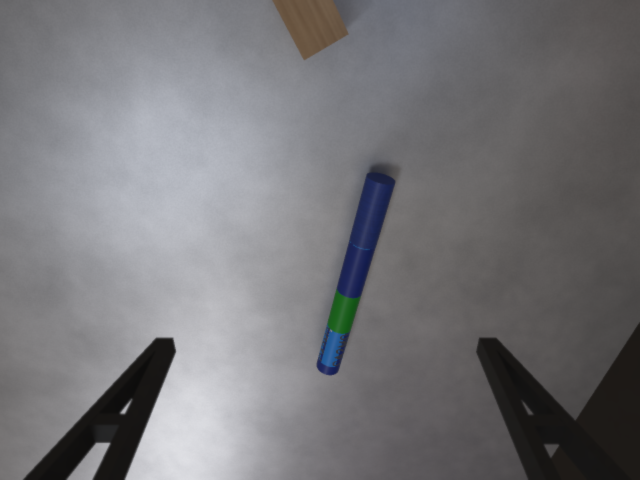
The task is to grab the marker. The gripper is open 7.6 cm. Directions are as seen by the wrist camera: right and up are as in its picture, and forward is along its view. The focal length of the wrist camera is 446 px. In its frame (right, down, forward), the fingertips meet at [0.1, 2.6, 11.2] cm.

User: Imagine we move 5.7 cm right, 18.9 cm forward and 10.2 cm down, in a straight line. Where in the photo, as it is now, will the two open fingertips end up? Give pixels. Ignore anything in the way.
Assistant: [350, 429] and [463, 430]

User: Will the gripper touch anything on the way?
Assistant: No

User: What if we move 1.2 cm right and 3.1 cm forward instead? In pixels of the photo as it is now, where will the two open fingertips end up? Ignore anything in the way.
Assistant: [242, 321] and [479, 321]

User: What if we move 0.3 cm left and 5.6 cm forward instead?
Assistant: [214, 309] and [416, 309]
